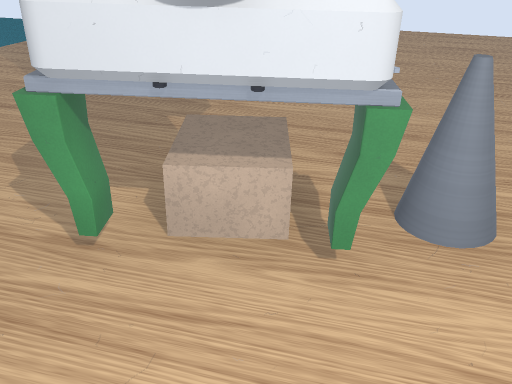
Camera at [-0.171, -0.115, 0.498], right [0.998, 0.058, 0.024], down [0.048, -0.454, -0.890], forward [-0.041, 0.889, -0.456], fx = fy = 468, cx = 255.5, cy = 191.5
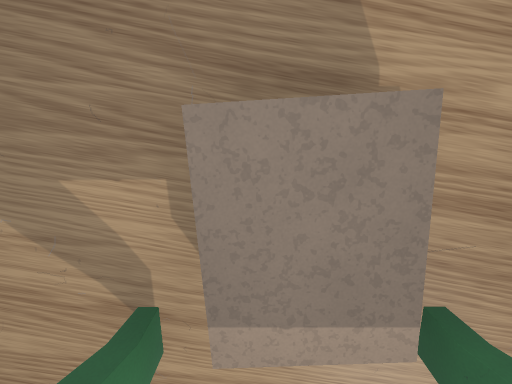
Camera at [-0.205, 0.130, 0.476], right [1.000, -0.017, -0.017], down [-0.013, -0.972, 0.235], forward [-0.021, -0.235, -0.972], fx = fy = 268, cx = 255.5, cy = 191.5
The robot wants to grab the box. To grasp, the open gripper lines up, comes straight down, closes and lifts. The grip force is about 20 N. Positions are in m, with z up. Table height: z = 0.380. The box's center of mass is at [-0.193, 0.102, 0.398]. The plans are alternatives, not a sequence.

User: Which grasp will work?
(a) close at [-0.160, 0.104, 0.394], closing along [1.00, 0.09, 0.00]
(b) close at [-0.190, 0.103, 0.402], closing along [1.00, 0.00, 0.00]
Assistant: (b)

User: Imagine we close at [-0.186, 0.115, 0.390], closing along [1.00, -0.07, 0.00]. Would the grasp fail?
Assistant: No.

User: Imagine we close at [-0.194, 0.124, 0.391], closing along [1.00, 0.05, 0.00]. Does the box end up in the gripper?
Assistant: Yes.

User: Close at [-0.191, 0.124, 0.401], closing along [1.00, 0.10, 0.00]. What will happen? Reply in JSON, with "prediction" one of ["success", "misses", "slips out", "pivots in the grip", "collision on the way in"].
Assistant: {"prediction": "success"}

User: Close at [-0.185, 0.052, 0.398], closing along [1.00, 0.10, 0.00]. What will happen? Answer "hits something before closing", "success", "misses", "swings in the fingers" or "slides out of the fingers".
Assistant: misses

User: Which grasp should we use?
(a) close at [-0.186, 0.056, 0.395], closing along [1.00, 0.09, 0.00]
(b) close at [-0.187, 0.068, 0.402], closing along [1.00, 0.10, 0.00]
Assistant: (b)

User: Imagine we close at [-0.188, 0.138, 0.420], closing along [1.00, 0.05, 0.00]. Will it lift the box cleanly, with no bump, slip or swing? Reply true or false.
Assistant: false

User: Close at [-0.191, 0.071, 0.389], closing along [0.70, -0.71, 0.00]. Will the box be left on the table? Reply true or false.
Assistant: true
